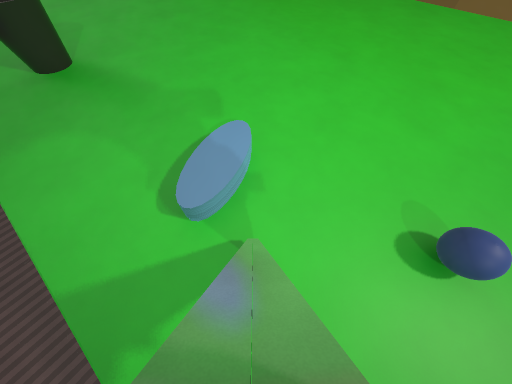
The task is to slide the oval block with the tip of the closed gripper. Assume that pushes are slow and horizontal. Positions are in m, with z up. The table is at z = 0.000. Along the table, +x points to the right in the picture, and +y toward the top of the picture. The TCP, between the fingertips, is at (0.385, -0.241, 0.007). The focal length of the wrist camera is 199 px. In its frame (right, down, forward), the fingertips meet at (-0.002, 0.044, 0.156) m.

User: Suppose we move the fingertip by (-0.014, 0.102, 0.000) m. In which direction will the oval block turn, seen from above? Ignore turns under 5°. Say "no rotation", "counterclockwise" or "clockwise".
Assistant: counterclockwise

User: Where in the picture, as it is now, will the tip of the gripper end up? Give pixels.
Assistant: (240, 152)

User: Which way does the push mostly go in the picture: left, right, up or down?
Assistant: up

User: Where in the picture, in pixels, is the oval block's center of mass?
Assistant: (219, 165)
